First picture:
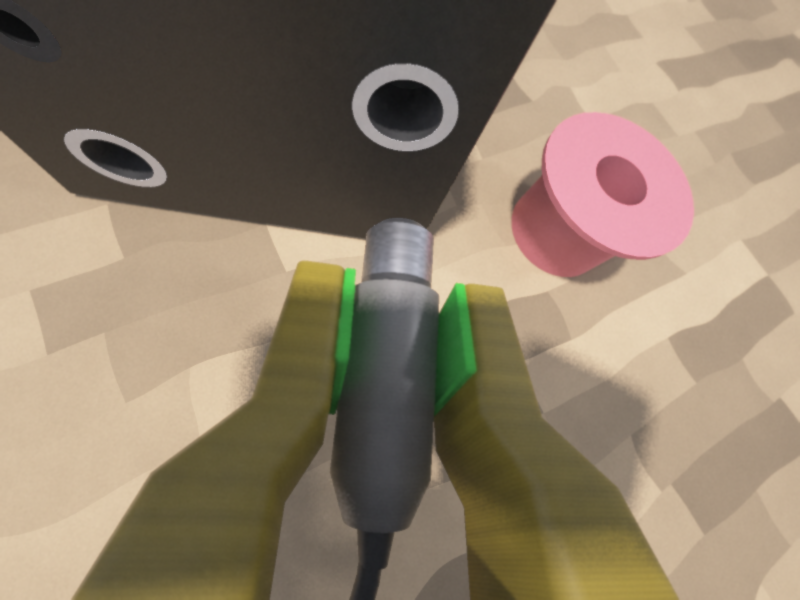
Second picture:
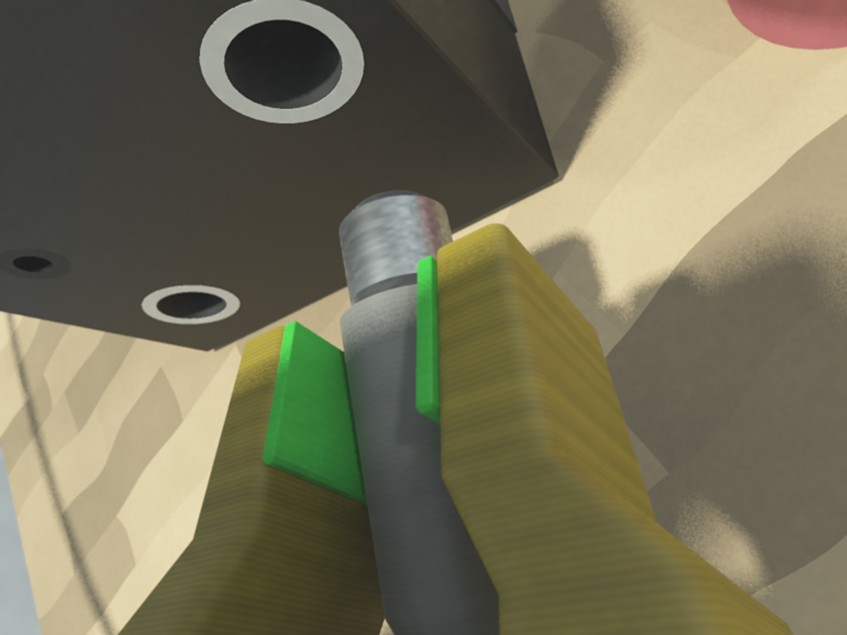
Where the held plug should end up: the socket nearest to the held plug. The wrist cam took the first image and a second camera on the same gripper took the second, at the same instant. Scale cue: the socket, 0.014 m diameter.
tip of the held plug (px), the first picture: (400, 229)
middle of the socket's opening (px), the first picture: (405, 113)
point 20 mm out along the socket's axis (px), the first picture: (398, 207)
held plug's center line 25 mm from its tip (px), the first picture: (390, 351)
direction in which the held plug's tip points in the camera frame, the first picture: [0.08, -0.96, 0.28]
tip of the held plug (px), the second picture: (390, 211)
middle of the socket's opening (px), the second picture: (284, 68)
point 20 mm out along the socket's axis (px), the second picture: (300, 207)
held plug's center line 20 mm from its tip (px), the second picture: (420, 360)
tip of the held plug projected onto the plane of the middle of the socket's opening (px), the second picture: (372, 109)
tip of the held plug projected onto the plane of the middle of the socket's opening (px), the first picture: (405, 163)
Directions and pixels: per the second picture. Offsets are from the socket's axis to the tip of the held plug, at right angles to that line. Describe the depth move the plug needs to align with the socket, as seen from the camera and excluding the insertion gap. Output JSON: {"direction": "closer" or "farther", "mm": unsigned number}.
{"direction": "closer", "mm": 9}
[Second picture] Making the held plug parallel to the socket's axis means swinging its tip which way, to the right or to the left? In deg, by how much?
1° right
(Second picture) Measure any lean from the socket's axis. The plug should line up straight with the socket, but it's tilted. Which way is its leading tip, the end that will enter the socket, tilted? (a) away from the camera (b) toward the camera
b
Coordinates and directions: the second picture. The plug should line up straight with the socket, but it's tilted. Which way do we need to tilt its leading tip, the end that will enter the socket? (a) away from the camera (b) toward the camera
a
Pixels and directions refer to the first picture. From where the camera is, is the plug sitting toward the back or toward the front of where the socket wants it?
back
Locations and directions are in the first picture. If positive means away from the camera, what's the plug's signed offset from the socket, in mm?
+14 mm
